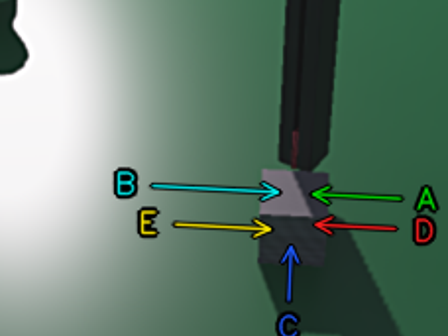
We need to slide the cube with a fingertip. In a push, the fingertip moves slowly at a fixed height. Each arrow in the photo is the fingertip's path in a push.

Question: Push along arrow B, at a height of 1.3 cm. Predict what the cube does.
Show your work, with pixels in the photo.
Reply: The push goes from (152, 185) to (278, 192).
In the photo, it goes mostly right.
The center of mass is at (293, 217). Projected to the push's height, it's at (293, 211).
The push's line passes above the center of mass.
Pushing right, above the center of mass, turns it clockwise.
Answer: It slides, and turns clockwise by about 35° (seen from above).
